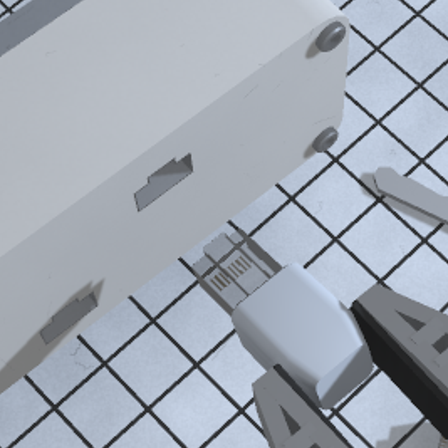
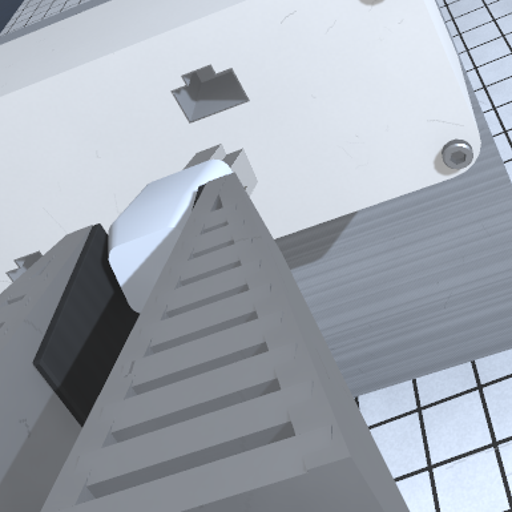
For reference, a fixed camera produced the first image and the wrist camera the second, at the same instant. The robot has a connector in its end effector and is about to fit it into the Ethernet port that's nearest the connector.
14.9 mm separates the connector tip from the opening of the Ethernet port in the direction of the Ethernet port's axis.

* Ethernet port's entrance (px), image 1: (164, 182)
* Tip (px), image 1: (219, 256)
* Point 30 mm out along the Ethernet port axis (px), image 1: (269, 300)
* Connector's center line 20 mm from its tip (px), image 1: (286, 321)
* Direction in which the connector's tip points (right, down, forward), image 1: [-0.61, -0.55, 0.56]
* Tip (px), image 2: (221, 175)
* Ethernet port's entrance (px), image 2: (210, 96)
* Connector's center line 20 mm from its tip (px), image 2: (190, 222)
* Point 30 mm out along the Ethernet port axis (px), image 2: (184, 193)
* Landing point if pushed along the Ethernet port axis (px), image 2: (231, 129)
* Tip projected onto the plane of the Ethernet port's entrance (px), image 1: (169, 200)

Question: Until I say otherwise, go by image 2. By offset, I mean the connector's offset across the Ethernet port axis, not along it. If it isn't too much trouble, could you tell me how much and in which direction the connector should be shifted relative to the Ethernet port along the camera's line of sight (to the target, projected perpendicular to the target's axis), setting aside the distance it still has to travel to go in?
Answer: 6.4 mm toward the camera

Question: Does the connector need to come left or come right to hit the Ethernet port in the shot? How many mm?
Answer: Left, 5.4 mm

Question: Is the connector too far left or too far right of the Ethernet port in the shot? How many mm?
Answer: Right, 5.4 mm

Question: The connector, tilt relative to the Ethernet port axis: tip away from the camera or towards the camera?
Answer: Away

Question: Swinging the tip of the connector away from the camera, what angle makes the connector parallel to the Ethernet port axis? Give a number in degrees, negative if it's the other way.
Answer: -13

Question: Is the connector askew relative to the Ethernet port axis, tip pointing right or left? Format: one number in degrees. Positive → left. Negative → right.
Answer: -10

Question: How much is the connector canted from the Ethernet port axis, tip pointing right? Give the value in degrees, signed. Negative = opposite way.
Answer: +10
